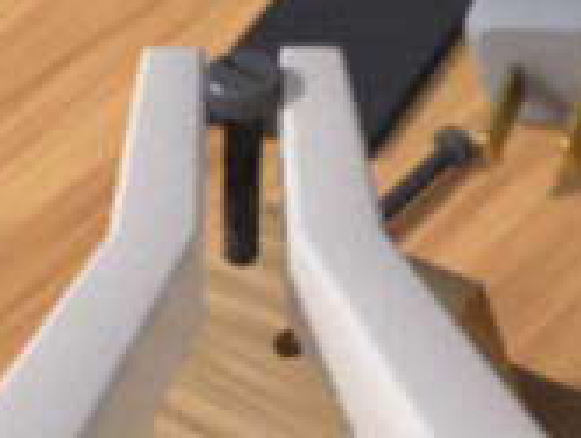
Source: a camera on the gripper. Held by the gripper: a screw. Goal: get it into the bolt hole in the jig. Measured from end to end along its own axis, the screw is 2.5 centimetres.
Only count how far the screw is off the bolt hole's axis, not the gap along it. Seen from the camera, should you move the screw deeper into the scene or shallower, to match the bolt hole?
Shallower
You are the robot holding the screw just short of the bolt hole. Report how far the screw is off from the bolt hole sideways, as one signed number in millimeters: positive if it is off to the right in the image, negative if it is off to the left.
-0.8 mm
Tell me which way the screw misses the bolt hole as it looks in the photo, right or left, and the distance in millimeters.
Left, 0.8 millimeters
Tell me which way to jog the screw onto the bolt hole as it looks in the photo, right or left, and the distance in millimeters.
Right, 0.8 millimeters
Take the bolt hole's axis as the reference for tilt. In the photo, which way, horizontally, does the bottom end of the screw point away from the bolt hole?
Left
